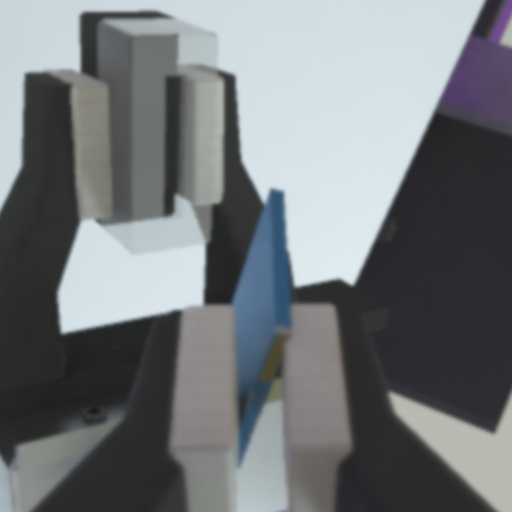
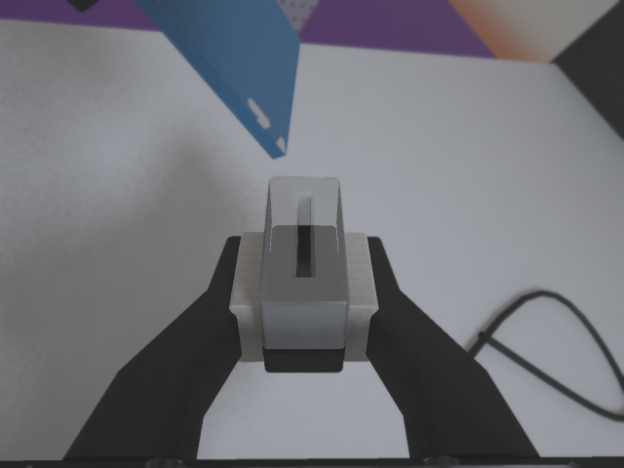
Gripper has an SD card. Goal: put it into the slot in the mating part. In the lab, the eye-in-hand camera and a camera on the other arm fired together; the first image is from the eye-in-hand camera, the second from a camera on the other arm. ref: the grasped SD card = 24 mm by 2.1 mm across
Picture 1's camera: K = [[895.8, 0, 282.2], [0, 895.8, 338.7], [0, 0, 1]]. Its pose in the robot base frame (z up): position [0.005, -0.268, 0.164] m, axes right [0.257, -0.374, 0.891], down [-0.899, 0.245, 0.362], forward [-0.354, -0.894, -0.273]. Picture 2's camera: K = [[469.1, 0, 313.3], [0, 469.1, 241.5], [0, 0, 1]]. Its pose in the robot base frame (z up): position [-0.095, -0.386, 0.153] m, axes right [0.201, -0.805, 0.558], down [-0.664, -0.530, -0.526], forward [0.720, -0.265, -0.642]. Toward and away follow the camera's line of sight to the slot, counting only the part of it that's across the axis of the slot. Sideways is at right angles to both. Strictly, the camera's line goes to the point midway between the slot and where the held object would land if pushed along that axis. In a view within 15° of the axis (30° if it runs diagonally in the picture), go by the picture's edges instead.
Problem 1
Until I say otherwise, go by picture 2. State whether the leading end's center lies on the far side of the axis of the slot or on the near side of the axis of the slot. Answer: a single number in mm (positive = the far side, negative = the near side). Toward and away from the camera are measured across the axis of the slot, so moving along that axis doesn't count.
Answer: -6.8

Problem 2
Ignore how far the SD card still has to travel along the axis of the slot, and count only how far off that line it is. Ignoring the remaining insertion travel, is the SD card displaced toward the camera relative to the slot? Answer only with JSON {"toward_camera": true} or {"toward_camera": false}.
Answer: {"toward_camera": true}

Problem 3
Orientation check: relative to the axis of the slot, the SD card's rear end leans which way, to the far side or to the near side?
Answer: near side

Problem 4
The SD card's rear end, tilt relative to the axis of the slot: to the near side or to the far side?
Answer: near side

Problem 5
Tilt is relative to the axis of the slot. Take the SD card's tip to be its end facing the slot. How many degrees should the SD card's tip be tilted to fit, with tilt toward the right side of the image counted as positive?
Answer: -29°

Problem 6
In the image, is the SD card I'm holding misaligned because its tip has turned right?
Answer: Yes

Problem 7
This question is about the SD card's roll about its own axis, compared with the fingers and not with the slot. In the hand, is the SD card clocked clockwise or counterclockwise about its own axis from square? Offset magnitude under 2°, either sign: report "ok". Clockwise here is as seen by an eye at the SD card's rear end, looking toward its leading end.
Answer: clockwise

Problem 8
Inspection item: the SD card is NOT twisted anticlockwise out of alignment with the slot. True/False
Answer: True

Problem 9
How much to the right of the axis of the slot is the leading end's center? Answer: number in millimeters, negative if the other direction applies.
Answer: -2.4

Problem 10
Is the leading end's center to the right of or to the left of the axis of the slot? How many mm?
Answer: 2.4 mm left

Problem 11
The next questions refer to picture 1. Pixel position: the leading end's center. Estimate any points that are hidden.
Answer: [255, 255]

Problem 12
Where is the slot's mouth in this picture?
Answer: [174, 148]

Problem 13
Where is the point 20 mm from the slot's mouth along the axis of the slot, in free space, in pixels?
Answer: [230, 184]

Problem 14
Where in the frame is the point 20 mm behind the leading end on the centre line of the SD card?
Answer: [255, 342]

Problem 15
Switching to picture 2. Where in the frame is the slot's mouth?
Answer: [304, 230]

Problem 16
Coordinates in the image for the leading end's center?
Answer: [288, 96]

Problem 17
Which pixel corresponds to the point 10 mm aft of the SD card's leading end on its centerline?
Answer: [249, 41]

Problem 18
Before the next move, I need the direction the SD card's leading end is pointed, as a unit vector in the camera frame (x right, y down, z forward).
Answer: [0.47, 0.48, 0.74]

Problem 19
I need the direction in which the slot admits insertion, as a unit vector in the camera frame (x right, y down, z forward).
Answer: [-0.02, 0.73, 0.68]

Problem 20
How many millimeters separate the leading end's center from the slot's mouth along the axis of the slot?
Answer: 32.3 mm

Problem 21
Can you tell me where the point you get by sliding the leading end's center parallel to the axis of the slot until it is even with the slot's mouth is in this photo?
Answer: [292, 253]

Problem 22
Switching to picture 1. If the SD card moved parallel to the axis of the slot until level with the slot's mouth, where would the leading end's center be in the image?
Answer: [161, 187]
